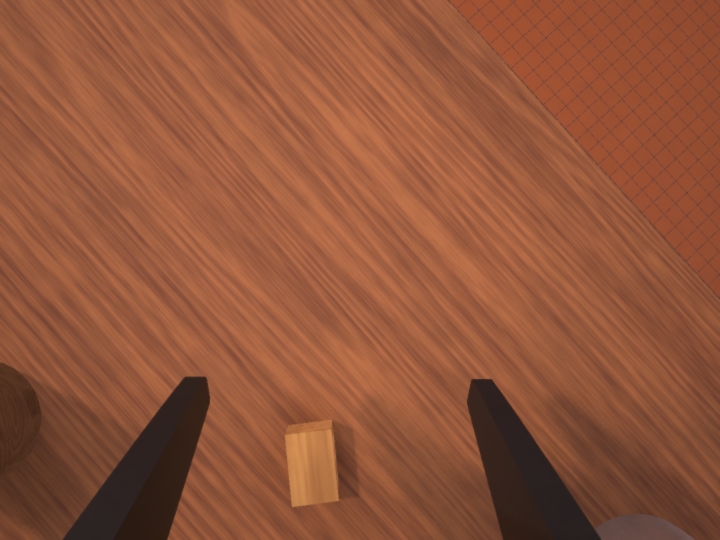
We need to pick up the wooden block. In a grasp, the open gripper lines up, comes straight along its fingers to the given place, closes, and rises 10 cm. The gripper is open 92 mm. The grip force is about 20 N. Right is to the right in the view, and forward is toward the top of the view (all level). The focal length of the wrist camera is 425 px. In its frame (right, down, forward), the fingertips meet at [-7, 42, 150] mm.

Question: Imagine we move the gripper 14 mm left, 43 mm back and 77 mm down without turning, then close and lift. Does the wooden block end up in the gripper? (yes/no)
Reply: yes

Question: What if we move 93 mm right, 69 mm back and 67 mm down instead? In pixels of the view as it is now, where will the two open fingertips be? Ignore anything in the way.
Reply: [432, 495] and [609, 494]

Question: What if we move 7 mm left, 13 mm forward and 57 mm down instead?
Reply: [231, 333] and [420, 336]

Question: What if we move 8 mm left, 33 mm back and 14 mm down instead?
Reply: [197, 467] and [439, 467]

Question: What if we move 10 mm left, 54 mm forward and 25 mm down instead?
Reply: [206, 243] and [426, 248]

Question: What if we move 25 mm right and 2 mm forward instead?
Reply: [280, 380] and [537, 382]

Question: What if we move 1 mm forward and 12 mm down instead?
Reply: [218, 378] and [459, 380]

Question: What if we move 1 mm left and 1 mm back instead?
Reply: [207, 391] and [467, 392]
